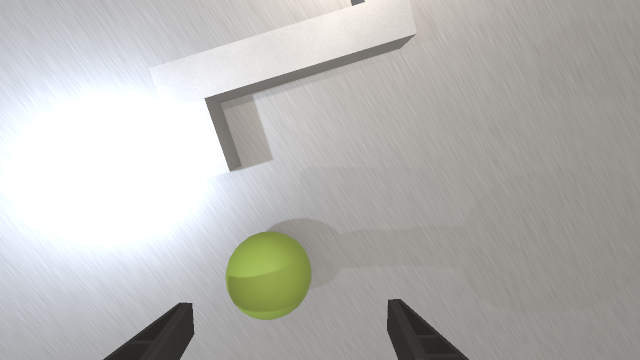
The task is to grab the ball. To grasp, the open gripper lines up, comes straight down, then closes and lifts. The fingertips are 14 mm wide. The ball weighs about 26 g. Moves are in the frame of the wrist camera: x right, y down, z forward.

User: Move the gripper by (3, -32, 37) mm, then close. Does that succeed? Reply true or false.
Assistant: false

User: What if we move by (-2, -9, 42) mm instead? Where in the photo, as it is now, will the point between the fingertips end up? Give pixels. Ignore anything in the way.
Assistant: (294, 266)

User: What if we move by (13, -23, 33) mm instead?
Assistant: (321, 244)
